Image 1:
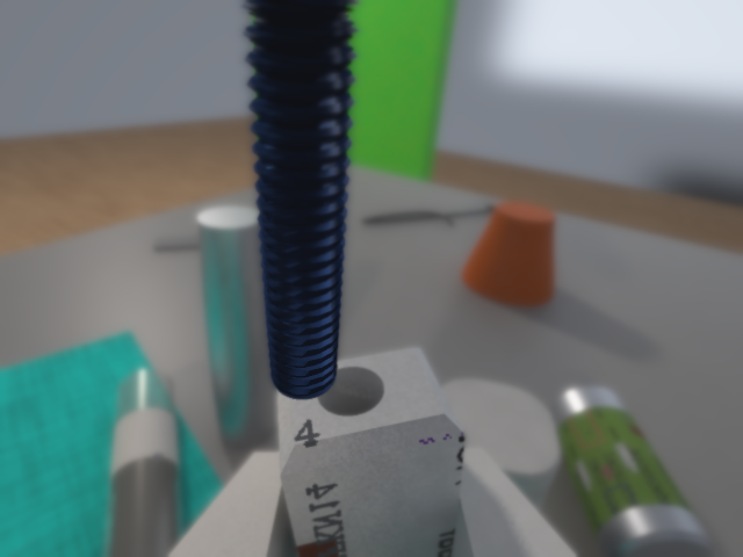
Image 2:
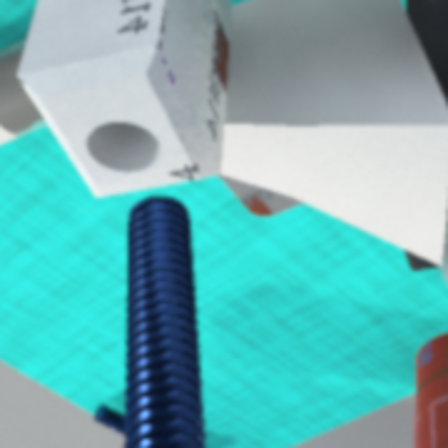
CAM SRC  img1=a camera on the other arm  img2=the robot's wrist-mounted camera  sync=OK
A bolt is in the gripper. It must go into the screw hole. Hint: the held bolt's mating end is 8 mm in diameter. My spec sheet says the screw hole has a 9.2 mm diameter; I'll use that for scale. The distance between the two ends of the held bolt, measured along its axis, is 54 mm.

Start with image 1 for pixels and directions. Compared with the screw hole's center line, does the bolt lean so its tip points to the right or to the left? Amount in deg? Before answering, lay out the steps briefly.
Tip at (304, 374)
30 mm back along its center line: (302, 114)
If it were straight, that would be at (260, 102)
The difference has a component of 41.5 px to the right
At about 12.79 px/mm, that's 41.5 / 12.79 = 3.2 mm
Its back end leans asin(3.2 / 30) = 6° that way, so its tip points to the left
Answer: 6° left
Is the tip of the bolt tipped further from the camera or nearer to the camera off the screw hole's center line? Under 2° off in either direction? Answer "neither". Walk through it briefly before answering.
If it were straight, the bolt would be seen about 48° from end-on
It's seen about 40° from end-on
Its back end leans 48 - 40 = 8° nearer to the camera, so its tip points further from the camera
Answer: Further
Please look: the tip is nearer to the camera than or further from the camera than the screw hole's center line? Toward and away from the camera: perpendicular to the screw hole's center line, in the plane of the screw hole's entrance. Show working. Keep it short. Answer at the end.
Image 1: tip at (304, 374), screw hole at (350, 389)
Image 2: tip at (159, 216), screw hole at (123, 147)
Let g be the gap along the axis, d the offset away from image 1's camera, and s the offset to the right in image 1
s ≈ -5.5 mm
In image 1 it looks 2.3 mm out along the axis: 0.71 g + 0.7 d + 0.05 s = 2.3
In image 2 it looks 5.6 mm across the axis (right is positive): -0.9 d - 0.44 s = 5.6
Solving: g = 7.1 mm, d = -3.5 mm
Answer: Nearer
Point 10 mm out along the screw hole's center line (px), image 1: (345, 330)
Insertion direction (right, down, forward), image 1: [0.04, 0.87, 0.50]
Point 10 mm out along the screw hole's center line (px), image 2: (113, 211)
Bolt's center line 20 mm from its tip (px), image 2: (162, 348)
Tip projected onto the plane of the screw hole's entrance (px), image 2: (164, 172)
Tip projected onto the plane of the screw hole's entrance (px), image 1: (310, 416)
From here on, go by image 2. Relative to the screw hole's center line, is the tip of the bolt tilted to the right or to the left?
Left
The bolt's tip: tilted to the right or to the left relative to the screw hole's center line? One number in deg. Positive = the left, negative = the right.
5
